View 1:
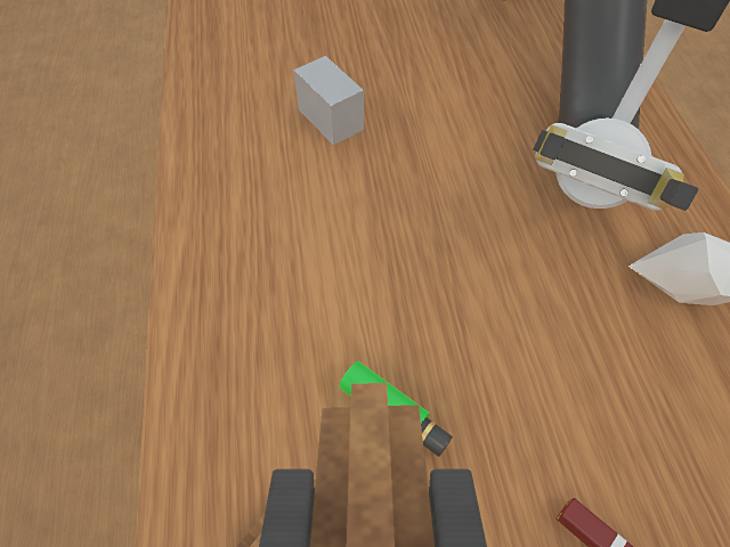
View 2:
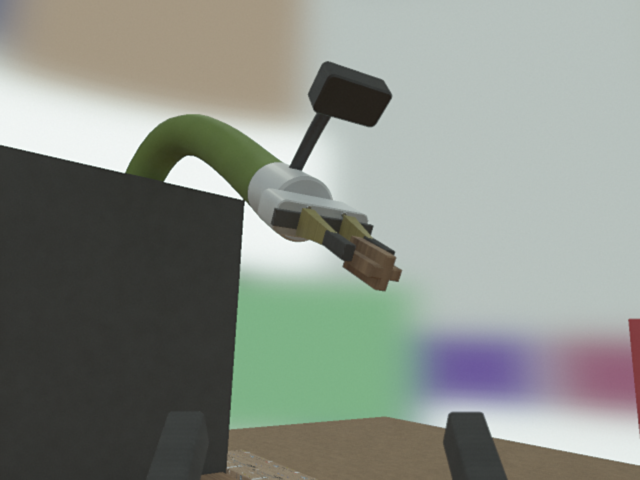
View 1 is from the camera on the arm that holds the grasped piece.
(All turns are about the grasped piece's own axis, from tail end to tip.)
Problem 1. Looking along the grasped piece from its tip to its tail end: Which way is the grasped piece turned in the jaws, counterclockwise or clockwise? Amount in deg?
Clockwise, 3 deg
